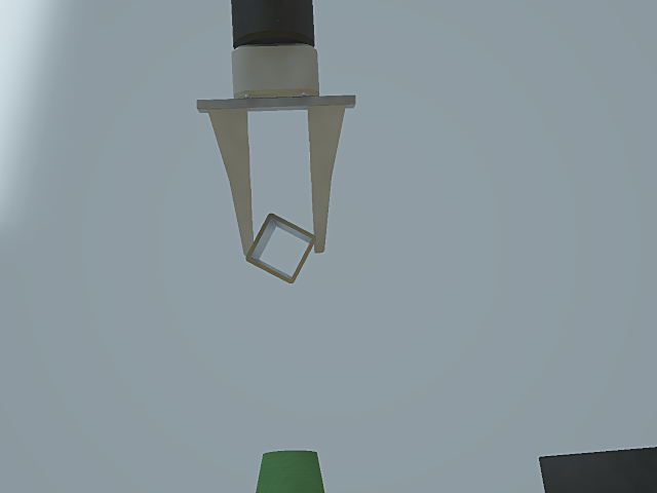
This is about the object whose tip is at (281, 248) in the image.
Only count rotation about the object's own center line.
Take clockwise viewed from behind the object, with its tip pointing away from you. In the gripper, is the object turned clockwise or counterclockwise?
Counterclockwise
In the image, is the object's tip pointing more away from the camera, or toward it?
Toward
